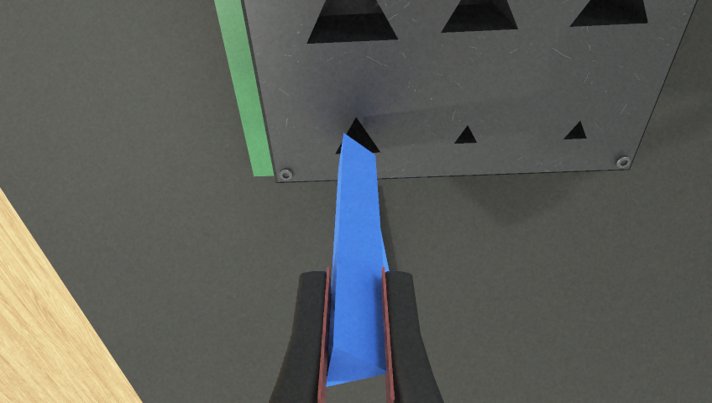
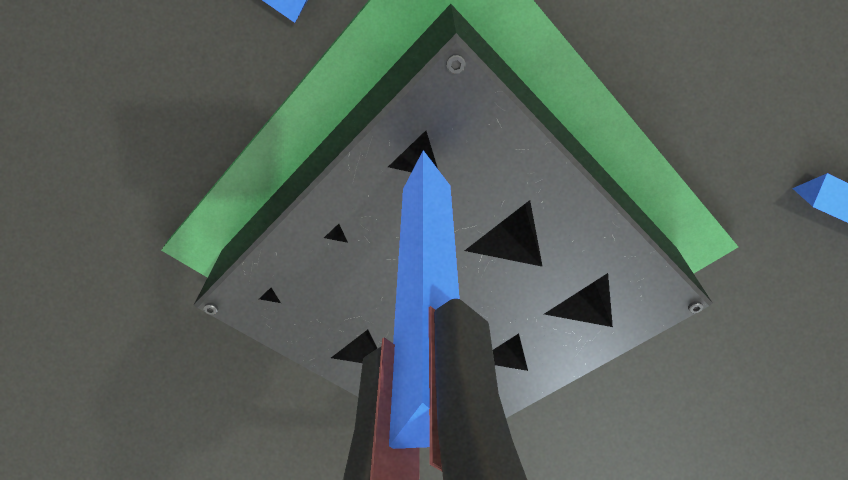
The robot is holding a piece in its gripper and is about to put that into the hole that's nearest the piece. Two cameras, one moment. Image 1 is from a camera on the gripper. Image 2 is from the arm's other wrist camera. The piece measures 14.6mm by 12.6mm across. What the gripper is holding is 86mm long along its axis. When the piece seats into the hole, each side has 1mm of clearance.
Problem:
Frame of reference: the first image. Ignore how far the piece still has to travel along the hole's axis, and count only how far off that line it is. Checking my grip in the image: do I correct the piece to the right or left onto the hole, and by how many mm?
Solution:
Right, 1.8 mm
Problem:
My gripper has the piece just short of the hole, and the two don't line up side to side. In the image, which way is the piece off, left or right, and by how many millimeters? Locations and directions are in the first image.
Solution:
Left, 1.8 mm
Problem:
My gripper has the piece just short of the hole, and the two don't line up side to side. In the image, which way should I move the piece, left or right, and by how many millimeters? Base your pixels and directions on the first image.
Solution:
Right, 1.8 mm
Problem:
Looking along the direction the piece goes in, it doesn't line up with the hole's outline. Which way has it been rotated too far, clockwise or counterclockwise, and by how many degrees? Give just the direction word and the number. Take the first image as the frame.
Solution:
counterclockwise 19
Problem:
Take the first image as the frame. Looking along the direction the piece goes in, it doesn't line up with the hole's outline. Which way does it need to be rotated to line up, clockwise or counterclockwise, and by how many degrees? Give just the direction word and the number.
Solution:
clockwise 19
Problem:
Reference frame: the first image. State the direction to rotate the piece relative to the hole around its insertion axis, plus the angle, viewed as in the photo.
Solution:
clockwise, 19°
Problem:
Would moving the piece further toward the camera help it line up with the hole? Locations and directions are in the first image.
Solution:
No
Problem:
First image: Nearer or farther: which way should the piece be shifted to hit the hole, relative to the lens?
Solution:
Farther
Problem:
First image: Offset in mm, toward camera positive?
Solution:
1.5 mm
